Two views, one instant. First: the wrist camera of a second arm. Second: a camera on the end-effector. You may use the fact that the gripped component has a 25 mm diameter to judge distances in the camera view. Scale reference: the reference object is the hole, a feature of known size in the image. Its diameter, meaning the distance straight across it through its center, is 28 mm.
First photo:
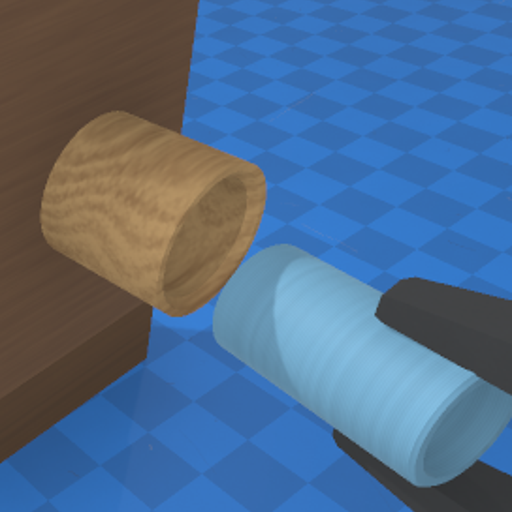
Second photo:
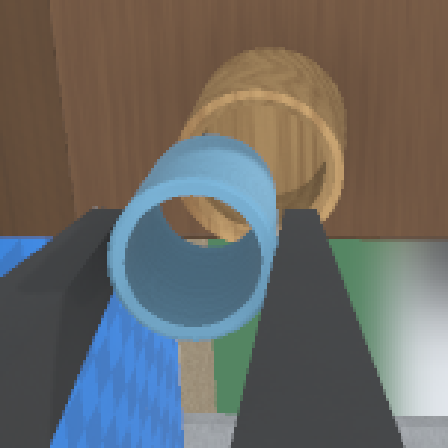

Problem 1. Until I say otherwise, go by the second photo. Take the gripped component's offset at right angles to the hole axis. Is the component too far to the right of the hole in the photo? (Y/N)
N
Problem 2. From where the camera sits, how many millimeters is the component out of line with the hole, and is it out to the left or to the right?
7.4 mm, to the left
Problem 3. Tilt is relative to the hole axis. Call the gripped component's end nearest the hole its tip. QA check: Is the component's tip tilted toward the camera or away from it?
The tip is tilted 13° away from the camera.
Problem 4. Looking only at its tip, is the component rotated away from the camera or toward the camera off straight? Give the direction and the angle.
Away from the camera, 13°
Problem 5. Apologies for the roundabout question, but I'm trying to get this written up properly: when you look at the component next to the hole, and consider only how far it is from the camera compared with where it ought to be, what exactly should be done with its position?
Move it closer to the camera
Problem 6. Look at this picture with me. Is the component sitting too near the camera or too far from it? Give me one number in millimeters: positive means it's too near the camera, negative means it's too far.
-2.7 mm
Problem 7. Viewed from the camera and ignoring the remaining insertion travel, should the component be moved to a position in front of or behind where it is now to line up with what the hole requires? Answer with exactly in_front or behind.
in_front
